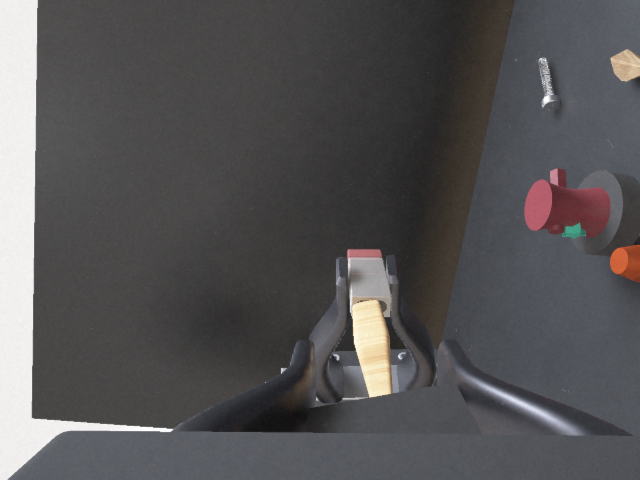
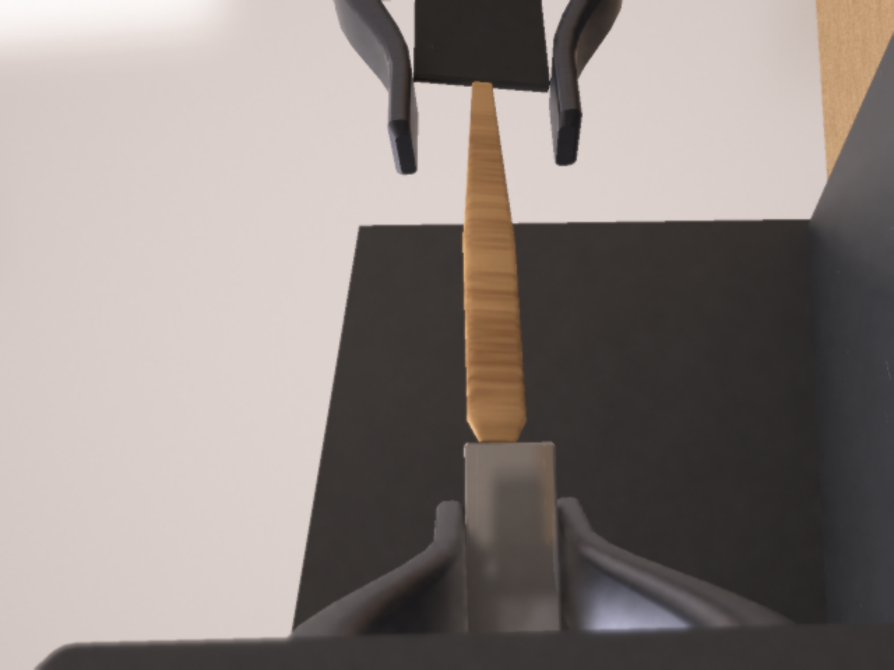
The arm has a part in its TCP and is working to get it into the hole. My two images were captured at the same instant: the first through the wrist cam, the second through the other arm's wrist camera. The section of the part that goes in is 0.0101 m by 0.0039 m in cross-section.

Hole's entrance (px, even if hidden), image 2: [510, 444]
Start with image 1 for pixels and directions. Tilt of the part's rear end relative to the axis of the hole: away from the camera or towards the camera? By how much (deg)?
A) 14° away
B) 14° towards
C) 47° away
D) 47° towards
B
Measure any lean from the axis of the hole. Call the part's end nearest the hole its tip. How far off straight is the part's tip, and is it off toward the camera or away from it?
14°, away from the camera
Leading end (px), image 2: [497, 442]
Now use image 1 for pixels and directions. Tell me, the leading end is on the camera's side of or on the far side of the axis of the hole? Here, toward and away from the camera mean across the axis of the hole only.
Camera's side
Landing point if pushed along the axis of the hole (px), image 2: [498, 445]
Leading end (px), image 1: [365, 304]
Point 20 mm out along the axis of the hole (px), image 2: [507, 327]
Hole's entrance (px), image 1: [371, 306]
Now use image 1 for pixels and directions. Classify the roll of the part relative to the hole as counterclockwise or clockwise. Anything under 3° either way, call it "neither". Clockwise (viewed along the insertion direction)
Counterclockwise
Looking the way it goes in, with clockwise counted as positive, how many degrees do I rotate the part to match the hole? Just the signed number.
+13
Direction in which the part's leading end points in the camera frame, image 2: [0.01, 0.88, -0.47]
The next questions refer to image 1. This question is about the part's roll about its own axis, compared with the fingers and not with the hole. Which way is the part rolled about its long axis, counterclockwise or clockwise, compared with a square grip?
Counterclockwise
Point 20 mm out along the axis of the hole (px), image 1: [375, 336]
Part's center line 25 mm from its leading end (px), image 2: [492, 312]
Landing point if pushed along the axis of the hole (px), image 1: [365, 303]
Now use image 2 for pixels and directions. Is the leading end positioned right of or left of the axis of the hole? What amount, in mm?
2.0 mm left
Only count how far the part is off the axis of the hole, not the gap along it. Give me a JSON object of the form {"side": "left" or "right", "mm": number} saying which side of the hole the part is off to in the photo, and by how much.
{"side": "left", "mm": 2.0}
